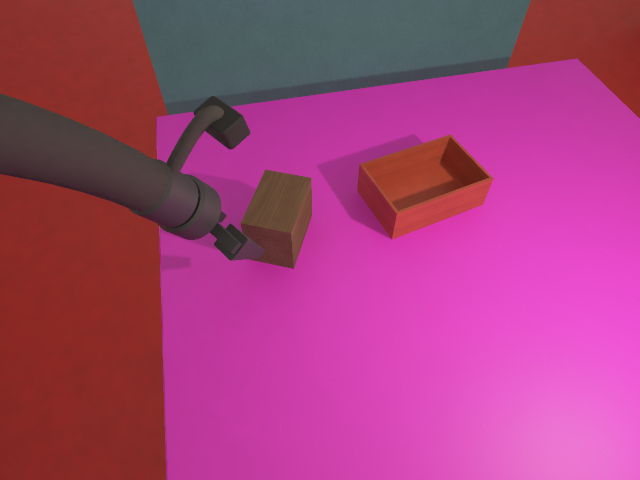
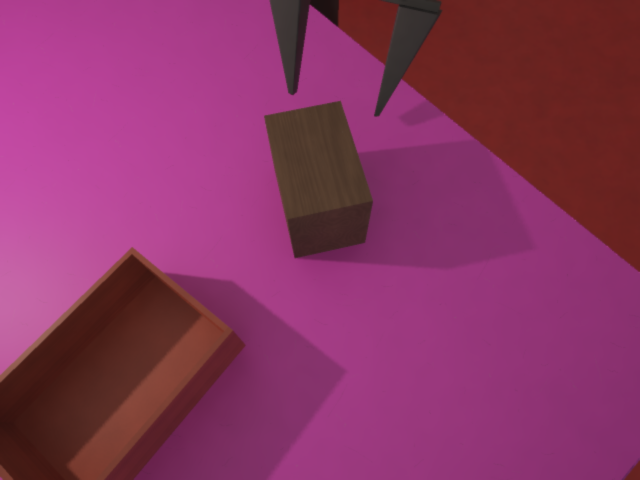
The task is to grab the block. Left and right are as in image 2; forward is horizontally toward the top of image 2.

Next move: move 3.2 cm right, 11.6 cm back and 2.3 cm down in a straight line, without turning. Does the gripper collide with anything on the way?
Yes.
